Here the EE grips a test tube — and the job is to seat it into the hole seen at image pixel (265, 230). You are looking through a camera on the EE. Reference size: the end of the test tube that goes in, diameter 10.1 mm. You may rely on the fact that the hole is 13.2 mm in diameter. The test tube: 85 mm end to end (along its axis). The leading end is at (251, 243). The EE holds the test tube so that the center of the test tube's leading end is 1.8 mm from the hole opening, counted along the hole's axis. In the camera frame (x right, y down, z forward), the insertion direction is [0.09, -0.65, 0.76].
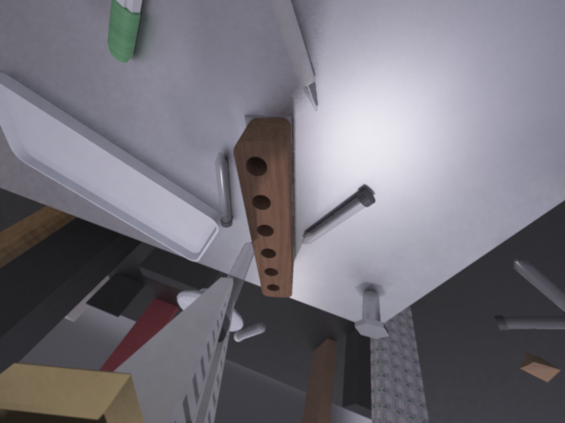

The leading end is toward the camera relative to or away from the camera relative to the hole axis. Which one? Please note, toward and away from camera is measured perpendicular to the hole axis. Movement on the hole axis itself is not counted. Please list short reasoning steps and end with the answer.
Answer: Leading end at (251, 243), hole at (265, 230)
Gap along the axis ≈ 1.8 mm
Pushed straight in, it lands at (252, 241)
Its miss has a component of 13.4 px away from the camera
Scale that way ≈ 0.85 px/mm
Offset = 13.4 / 0.85 = 15.8 mm
Final answer: away

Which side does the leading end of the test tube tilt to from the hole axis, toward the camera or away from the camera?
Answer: away

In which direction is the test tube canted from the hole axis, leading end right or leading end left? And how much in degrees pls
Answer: right, 4°
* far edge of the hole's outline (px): (263, 236)
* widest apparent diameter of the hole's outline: 17 px
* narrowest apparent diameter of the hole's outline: 12 px
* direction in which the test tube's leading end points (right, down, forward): [0.07, -0.31, 0.95]
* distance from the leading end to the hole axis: 17.9 mm
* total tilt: 22°
